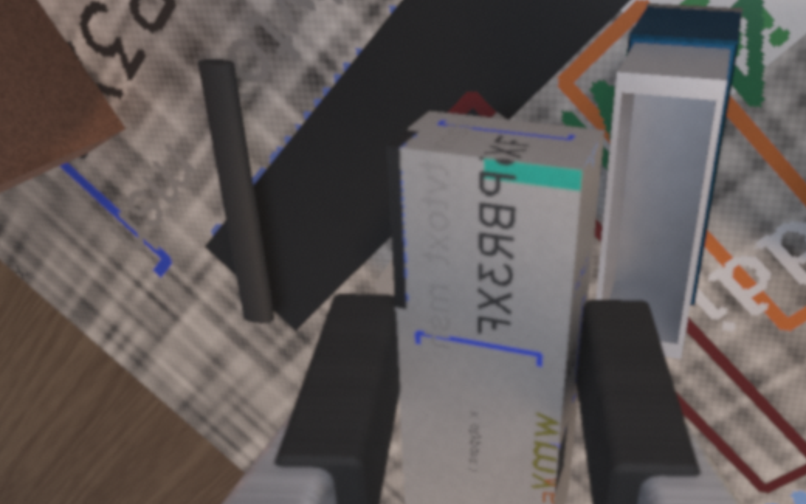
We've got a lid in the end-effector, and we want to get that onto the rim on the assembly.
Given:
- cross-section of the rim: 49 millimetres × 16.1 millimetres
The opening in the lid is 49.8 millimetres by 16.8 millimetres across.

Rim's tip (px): (651,227)
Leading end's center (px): (507,320)
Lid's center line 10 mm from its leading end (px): (485,361)
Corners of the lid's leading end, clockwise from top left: (430,110), (604,129), (569,487), (437,458)
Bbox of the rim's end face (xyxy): [592, 72, 726, 359]
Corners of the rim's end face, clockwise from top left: (617,72), (726,80), (681,359), (592,344)
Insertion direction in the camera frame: [0.28, -0.50, 0.82]
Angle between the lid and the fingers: 16°
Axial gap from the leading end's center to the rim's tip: 36 mm
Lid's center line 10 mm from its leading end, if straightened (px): (486,361)
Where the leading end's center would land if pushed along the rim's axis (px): (562,214)
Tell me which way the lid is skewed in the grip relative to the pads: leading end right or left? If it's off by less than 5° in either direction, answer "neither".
Right
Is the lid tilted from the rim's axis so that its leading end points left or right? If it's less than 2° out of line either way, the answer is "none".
none
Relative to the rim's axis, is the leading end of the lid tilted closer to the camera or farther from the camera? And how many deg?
Closer, 1°
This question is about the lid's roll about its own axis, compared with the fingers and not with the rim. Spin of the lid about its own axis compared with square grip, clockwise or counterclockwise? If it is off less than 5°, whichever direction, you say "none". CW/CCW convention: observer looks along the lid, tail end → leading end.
none
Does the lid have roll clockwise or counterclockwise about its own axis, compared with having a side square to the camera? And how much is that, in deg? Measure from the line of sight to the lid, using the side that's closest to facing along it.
Counterclockwise, 22°
